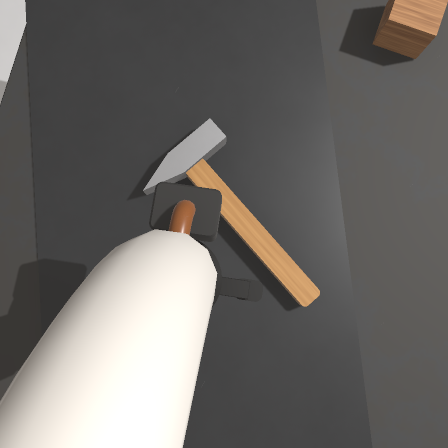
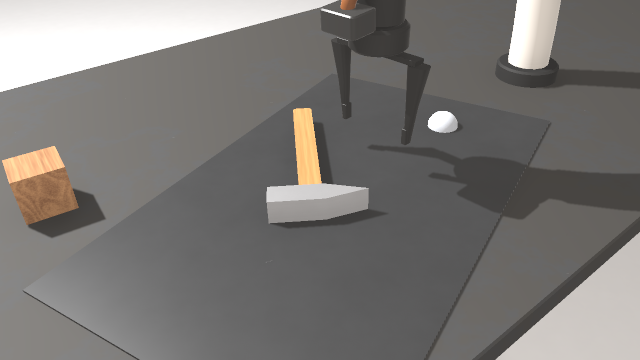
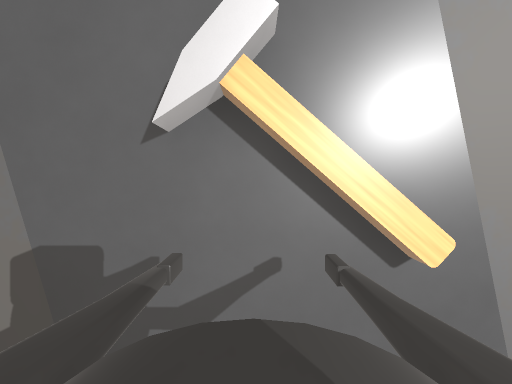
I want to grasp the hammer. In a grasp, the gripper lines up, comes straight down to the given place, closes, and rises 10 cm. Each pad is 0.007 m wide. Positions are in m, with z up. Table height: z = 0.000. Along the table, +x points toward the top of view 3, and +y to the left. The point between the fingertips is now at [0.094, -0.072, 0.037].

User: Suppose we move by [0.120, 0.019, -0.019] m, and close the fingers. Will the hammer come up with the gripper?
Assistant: Yes

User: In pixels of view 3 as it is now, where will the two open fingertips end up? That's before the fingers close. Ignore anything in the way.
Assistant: [159, 64] and [288, 66]

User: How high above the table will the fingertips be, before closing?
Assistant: 0.018 m

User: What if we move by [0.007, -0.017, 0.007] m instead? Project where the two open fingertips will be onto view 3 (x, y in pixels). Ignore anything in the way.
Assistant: [209, 254] and [360, 255]

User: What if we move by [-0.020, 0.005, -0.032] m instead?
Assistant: [190, 272] and [302, 272]
